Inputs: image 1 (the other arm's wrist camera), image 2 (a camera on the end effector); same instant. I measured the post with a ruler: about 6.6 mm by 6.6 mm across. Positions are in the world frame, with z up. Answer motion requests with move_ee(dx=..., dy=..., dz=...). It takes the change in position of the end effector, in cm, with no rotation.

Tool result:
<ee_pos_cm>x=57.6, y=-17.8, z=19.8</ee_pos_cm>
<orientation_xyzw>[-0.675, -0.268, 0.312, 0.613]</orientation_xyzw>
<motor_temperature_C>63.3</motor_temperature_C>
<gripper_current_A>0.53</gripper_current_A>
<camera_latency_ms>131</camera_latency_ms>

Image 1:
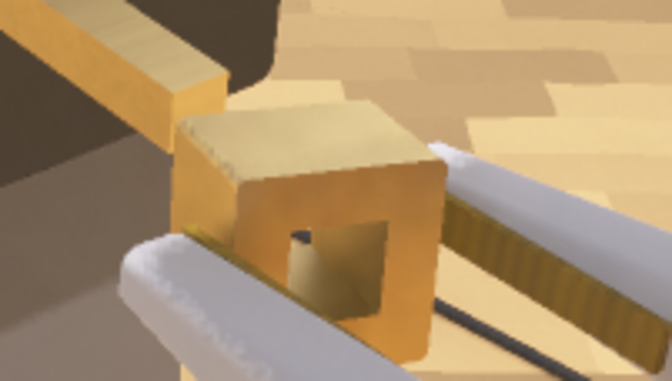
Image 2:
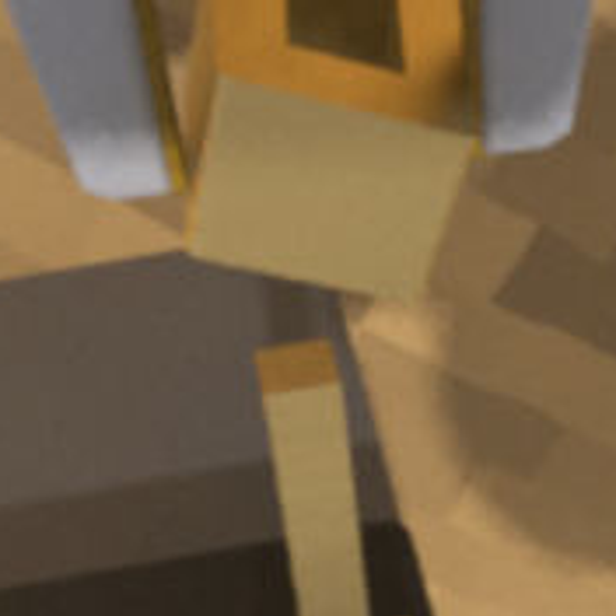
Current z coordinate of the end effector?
19.8 cm
